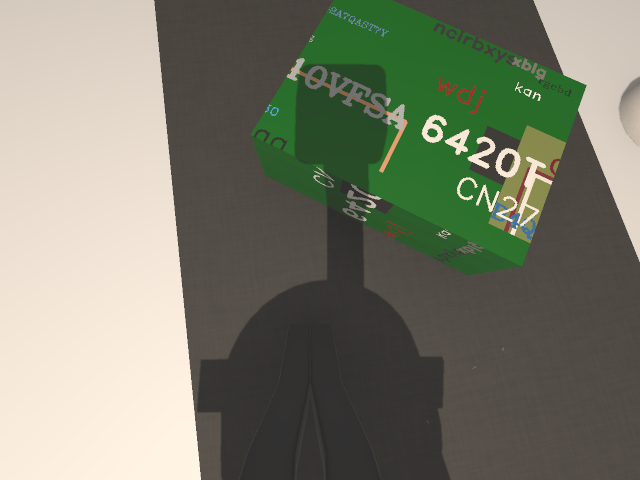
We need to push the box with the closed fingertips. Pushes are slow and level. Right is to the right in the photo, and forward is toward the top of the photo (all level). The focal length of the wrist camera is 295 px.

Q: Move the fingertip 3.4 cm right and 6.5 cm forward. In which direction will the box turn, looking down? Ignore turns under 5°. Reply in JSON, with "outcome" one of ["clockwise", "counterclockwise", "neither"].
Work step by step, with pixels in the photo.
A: The push goes from [310, 334] to [381, 192].
In the photo, it goes mostly up.
The center of mass is at [409, 134]. Projected to the push's height, it's at [403, 144].
The push's line passes through the center of mass.
Pushing up, through the center of mass, slides it with almost no turn.
Answer: {"outcome": "neither"}
